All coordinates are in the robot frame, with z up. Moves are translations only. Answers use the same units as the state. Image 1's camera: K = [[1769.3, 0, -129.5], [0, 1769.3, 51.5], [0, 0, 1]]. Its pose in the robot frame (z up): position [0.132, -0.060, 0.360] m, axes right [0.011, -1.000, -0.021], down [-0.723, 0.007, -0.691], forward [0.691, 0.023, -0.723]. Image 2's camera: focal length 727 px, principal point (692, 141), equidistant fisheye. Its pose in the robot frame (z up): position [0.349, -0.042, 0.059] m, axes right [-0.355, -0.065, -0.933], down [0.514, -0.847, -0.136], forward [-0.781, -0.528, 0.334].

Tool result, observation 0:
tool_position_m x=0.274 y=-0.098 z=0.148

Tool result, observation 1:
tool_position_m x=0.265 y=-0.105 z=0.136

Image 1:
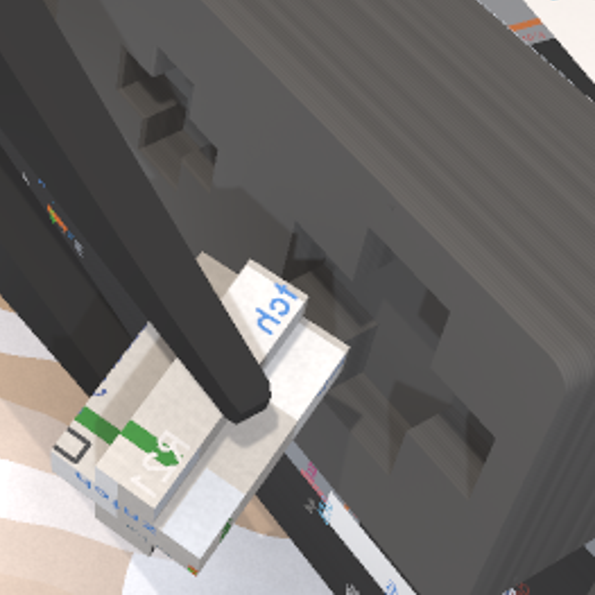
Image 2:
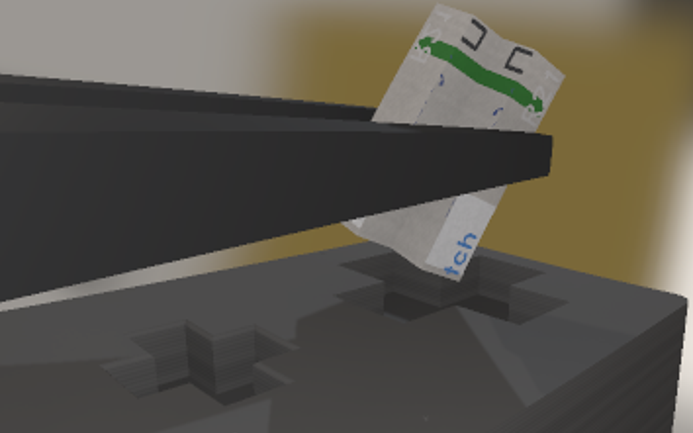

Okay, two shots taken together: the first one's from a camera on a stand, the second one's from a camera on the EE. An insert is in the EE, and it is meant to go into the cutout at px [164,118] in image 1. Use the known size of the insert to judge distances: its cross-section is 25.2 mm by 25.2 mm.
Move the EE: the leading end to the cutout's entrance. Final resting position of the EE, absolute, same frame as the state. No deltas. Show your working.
Now at x=0.265 y=-0.105 z=0.136
Move by x=0.040 y=0.012 z=-0.002
x: 0.265 + 0.040 = 0.305
y: -0.105 + 0.012 = -0.093
z: 0.136 - 0.002 = 0.134
Final answer: x=0.305 y=-0.093 z=0.134
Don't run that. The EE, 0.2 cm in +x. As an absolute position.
x=0.267 y=-0.105 z=0.136
